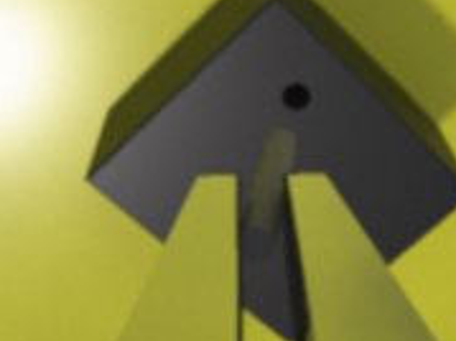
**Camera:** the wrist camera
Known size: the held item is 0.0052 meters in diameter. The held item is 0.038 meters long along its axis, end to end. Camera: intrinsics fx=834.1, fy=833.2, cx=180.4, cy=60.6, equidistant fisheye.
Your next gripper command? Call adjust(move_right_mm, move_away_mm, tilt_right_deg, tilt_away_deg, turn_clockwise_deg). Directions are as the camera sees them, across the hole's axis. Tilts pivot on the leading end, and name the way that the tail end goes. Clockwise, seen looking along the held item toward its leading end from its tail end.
adjust(4.4, 5.7, 7, 6, 0)
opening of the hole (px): x=296, y=96
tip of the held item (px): x=281, y=142
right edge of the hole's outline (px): x=311, y=94
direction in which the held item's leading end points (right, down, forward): [0.20, -0.25, 0.95]
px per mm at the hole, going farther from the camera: 4.4
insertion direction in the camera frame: [0.05, -0.33, 0.94]
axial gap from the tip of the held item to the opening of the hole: 33 mm
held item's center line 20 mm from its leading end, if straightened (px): x=288, y=198
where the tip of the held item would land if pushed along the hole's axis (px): x=271, y=75
